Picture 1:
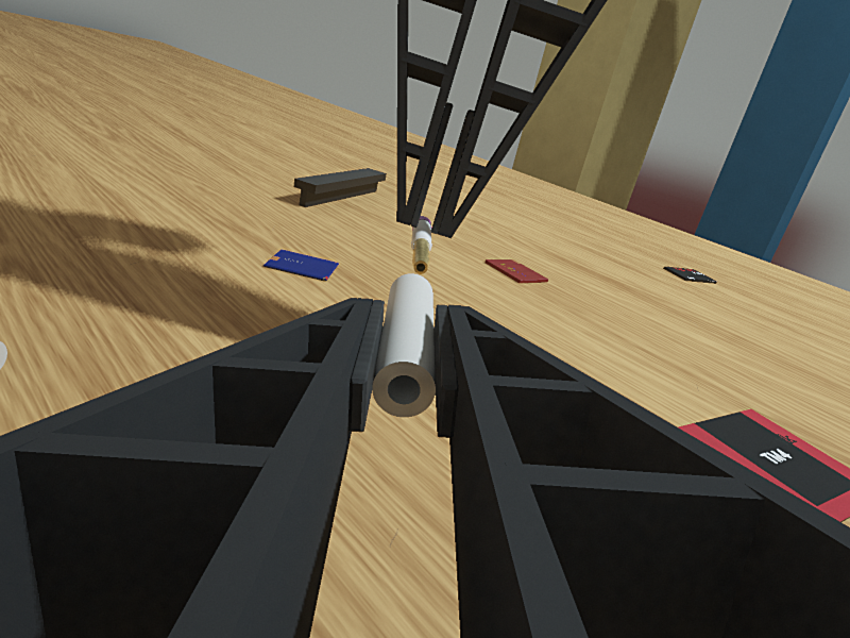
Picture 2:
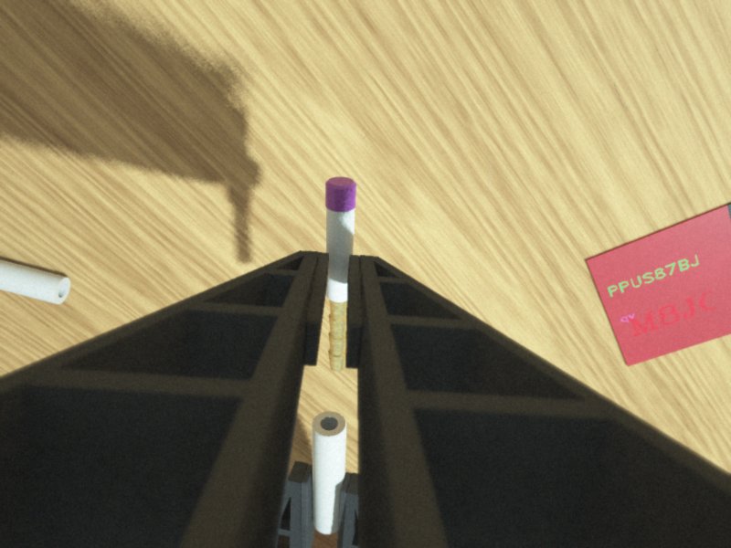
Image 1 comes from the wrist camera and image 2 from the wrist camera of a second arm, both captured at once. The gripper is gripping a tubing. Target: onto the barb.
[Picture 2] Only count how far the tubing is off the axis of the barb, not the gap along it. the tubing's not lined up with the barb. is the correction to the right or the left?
to the right
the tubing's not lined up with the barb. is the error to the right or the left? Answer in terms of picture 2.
to the left
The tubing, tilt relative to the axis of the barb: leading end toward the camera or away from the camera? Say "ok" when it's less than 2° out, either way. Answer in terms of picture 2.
ok
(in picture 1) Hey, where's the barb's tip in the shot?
(420, 267)
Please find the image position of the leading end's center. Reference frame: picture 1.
(411, 294)
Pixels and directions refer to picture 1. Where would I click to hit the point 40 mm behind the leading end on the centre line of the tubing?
(405, 368)
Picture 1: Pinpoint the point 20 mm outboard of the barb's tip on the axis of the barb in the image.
(420, 290)
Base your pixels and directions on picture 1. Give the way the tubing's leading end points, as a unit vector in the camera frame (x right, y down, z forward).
[0.00, -0.38, 0.93]
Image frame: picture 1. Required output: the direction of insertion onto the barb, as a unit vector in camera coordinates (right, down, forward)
[0.00, -0.38, 0.93]
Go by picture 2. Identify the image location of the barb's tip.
(337, 367)
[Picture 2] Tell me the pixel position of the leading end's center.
(329, 423)
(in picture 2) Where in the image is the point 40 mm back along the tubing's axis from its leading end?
(328, 505)
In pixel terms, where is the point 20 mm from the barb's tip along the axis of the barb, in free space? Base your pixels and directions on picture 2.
(336, 418)
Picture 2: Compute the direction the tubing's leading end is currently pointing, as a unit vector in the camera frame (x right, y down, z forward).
[0.05, -0.85, -0.52]
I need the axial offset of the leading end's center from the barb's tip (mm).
22.7 mm
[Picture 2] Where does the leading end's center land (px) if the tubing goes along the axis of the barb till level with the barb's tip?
(329, 365)
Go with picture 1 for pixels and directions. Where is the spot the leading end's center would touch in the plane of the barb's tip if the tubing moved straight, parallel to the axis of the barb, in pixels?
(413, 267)
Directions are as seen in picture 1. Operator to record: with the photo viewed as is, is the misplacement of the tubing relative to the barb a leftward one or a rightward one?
Leftward
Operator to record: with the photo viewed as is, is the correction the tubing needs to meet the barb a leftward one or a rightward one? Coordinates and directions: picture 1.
Rightward
